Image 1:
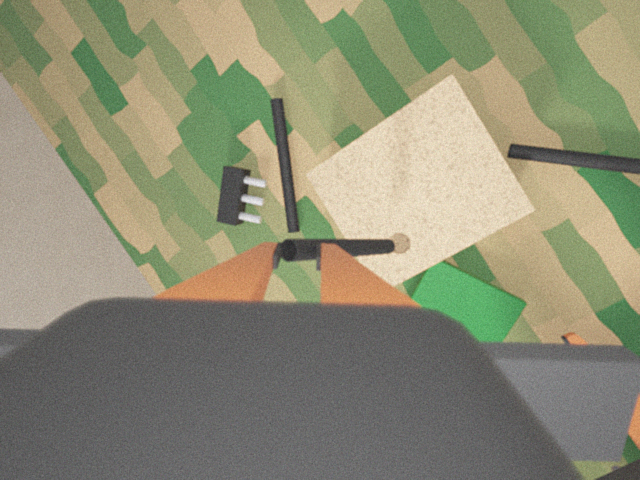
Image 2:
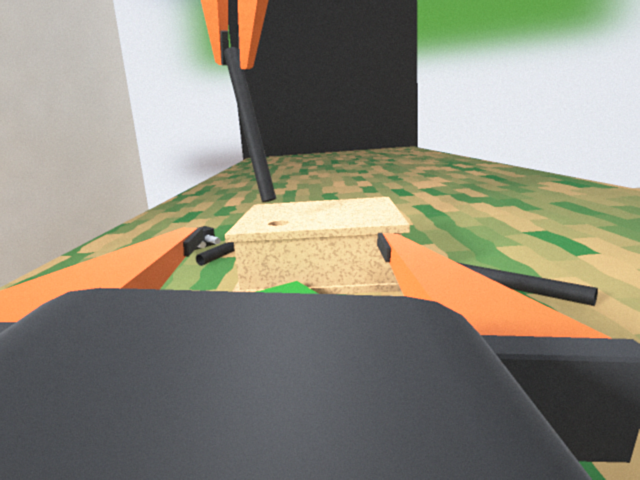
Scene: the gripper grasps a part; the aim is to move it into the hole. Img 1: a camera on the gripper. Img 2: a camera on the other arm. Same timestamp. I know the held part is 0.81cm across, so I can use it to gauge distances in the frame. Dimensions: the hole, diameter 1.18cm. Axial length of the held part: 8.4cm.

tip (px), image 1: (387, 246)
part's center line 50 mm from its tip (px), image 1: (339, 248)
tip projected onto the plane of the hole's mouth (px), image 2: (271, 222)
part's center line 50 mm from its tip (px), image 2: (246, 111)
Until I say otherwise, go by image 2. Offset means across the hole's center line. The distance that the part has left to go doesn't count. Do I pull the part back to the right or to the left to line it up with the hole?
right
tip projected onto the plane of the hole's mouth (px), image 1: (389, 242)
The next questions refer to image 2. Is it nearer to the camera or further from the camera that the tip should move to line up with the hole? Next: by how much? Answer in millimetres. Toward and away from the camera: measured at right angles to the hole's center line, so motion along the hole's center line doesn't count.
nearer, 3.7 mm
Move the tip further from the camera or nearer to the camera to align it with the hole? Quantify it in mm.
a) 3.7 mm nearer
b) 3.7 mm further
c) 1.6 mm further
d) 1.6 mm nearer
a
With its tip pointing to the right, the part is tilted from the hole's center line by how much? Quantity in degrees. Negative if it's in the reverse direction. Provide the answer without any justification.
9
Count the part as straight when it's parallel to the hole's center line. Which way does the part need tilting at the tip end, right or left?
Left
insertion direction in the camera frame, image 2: [0.07, 0.97, 0.25]
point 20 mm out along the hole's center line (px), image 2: (275, 185)
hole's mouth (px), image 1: (399, 243)
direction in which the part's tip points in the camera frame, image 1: [0.54, -0.01, 0.84]
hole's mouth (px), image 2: (278, 223)
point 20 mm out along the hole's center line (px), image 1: (397, 250)
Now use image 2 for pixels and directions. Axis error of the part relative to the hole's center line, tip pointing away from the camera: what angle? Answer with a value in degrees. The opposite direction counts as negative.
-19
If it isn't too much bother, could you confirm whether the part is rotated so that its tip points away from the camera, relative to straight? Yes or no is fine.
No
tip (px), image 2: (269, 200)
